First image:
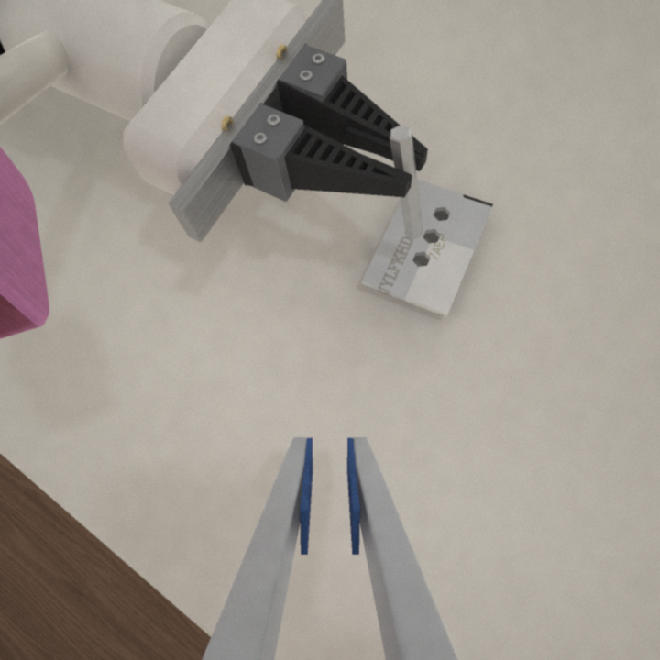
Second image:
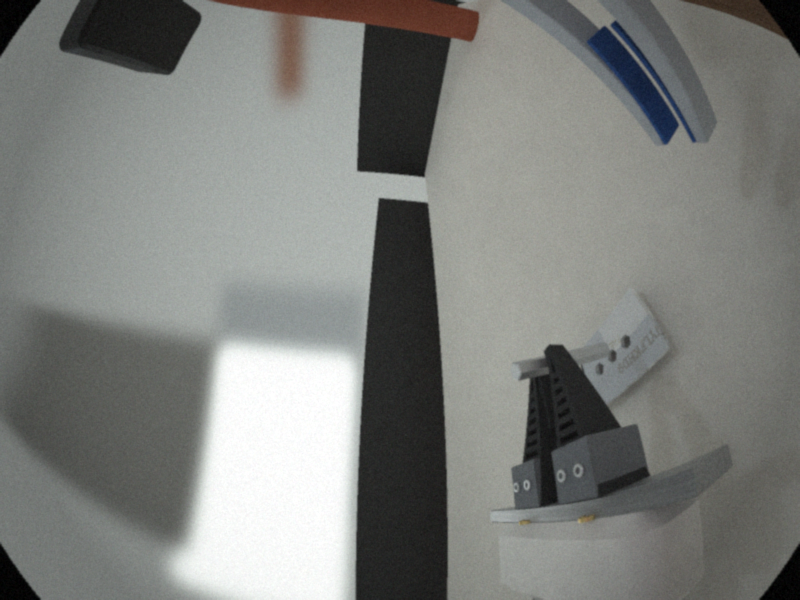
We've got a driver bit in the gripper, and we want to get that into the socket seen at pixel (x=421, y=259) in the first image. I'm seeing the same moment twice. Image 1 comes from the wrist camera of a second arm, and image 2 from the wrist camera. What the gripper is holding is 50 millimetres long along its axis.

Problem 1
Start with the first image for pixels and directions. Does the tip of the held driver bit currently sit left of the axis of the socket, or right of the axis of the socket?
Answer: Left
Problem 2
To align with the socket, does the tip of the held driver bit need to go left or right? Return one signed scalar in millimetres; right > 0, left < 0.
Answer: +4
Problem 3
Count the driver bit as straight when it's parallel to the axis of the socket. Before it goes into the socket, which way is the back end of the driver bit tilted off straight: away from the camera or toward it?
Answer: The back end is tilted 4° away from the camera.
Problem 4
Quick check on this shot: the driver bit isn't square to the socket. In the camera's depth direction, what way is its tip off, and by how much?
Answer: Toward the camera, 4°
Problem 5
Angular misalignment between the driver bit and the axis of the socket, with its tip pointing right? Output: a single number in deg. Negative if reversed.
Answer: +9
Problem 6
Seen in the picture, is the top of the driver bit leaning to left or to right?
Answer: left
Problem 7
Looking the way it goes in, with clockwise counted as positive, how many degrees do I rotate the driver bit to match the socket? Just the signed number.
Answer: +19
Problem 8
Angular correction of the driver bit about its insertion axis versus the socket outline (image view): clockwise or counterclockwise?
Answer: clockwise
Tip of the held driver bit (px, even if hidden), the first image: (414, 232)
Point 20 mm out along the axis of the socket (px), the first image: (425, 233)
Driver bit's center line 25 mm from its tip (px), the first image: (408, 189)
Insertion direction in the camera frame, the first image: [0.08, 0.36, 0.93]
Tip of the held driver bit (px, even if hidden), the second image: (604, 349)
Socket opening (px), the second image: (625, 341)
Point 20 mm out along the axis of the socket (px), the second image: (598, 342)
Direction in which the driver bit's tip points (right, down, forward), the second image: [0.98, -0.07, 0.19]
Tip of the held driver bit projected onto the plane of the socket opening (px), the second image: (629, 348)
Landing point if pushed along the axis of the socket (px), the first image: (411, 256)
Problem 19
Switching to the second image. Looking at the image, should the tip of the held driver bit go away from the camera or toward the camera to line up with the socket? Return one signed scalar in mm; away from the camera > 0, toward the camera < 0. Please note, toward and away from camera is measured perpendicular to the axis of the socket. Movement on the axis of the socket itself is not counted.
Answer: +3
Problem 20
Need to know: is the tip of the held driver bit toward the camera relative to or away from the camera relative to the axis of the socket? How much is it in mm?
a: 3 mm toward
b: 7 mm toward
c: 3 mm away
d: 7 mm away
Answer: a
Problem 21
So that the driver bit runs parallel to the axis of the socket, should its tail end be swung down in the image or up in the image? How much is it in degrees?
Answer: Up, 9°
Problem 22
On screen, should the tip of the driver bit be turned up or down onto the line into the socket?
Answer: down
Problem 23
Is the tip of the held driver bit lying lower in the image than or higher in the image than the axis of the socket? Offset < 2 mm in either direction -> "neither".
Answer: Lower
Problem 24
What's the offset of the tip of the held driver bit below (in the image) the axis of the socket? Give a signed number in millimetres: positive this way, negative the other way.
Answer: +3
